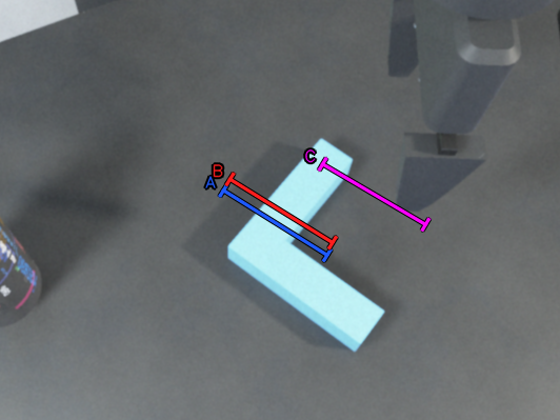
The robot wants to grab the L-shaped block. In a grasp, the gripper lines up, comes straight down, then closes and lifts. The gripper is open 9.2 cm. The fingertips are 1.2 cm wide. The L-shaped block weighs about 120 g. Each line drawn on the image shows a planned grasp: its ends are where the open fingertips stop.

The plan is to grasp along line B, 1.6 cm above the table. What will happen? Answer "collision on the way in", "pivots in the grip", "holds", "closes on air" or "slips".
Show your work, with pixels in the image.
Open fingertips: [230, 179] and [332, 242]
Way in: clear.
The fingers overlap it by 0.6 cm from their tips.
Width at the pads: 2.9 cm
Once gripped, the pads press on it head-on.
Weight: about 120 g
Center of mass: [302, 244], 2.6 cm horizontally from the middle of where it's gripped
The pads can hold that.
Answer: holds
